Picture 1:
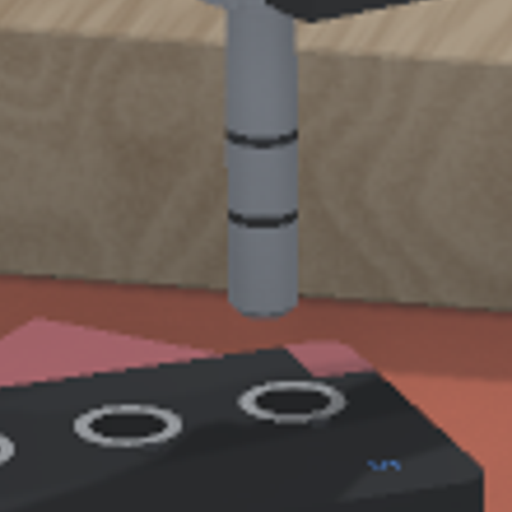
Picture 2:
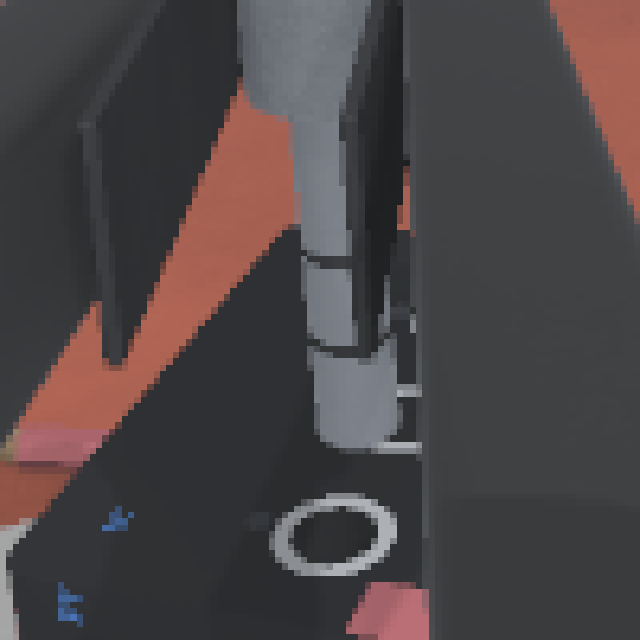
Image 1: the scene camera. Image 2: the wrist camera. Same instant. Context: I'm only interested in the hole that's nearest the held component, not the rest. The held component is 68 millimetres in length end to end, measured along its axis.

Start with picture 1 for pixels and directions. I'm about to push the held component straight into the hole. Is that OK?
No. Move the held component 0.0024 m right and 0.0012 m closer to the camera. Then slide it straight in.
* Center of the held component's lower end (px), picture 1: [263, 311]
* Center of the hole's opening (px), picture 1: [292, 401]
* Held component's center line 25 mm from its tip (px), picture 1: [261, 44]
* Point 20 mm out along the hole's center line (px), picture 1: [287, 192]
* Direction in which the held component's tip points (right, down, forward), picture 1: [-0.03, 0.87, 0.49]
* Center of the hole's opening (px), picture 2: [334, 535]
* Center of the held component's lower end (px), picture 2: [359, 433]
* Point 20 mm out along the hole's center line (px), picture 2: [316, 312]
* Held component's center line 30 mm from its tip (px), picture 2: [330, 83]
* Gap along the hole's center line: 0.0084 m
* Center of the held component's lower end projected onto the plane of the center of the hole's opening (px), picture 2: [366, 523]
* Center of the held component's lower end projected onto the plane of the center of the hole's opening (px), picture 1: [265, 397]
